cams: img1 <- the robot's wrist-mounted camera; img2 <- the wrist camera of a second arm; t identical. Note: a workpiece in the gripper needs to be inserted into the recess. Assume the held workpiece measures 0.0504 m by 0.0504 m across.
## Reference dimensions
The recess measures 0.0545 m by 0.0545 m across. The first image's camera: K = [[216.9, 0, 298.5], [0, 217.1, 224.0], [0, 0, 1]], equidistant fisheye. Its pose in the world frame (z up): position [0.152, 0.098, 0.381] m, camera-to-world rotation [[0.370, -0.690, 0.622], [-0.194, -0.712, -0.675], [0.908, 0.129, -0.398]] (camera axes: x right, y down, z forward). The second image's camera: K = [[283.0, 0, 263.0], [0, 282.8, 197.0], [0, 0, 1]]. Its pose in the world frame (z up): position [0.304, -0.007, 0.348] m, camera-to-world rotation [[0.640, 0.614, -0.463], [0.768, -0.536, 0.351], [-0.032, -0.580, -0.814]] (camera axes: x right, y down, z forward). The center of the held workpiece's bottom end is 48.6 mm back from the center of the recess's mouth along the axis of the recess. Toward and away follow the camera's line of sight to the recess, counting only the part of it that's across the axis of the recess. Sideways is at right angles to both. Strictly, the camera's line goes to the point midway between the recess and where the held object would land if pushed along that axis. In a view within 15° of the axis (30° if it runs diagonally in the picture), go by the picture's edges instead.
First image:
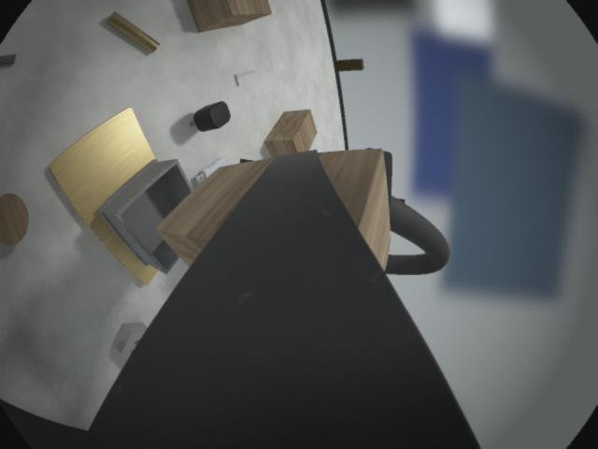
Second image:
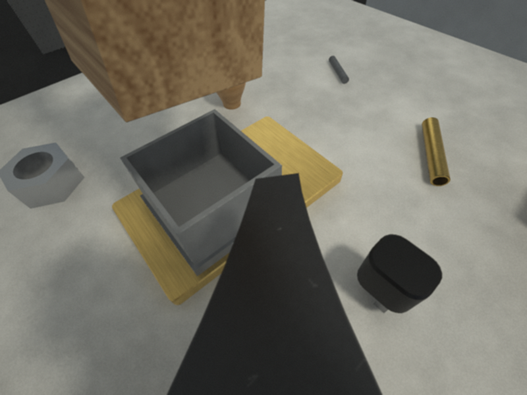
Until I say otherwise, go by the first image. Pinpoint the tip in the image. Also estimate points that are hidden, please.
[213, 229]

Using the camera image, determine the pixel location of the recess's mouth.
[169, 217]

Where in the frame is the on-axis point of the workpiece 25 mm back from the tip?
[243, 234]

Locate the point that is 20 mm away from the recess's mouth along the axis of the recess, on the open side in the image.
[184, 220]

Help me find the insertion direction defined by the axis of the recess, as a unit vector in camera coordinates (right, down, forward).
[-0.91, -0.13, 0.40]

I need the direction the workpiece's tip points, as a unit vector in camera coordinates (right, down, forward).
[-0.86, -0.06, 0.51]

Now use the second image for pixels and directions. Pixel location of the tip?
[166, 69]

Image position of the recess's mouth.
[198, 160]

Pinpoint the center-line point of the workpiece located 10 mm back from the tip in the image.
[160, 40]

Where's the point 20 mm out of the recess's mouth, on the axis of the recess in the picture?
[189, 130]

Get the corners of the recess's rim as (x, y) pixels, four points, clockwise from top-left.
[126, 157], [213, 112], [274, 164], [178, 227]

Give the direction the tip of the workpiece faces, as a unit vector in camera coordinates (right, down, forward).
[-0.04, 0.67, 0.74]

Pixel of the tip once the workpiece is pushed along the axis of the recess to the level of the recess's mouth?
[195, 160]

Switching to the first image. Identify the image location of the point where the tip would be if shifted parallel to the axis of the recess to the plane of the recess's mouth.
[168, 219]

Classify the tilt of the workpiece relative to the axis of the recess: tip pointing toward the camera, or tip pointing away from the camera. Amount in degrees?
7° away

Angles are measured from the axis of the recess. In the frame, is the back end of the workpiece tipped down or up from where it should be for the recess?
up

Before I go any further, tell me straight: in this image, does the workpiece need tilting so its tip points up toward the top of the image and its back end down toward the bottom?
Yes
